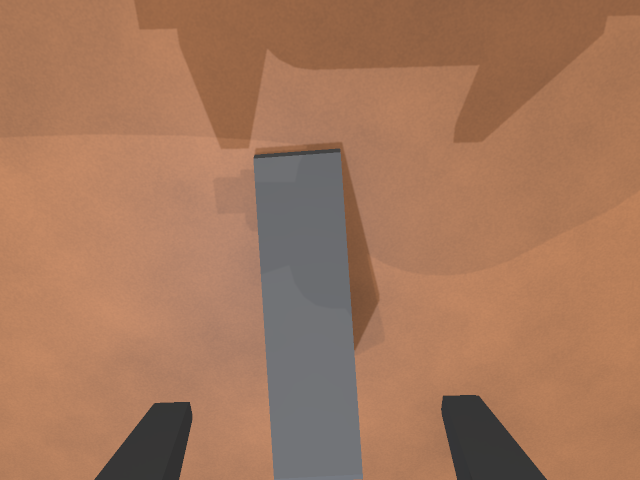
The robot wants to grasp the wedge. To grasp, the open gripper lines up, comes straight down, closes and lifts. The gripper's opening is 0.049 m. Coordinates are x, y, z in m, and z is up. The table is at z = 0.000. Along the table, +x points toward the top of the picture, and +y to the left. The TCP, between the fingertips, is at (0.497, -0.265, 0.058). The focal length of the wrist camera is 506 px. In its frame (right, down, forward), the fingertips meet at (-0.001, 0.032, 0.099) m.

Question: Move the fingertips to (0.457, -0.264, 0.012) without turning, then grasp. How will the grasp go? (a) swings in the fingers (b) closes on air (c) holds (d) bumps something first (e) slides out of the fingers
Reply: c
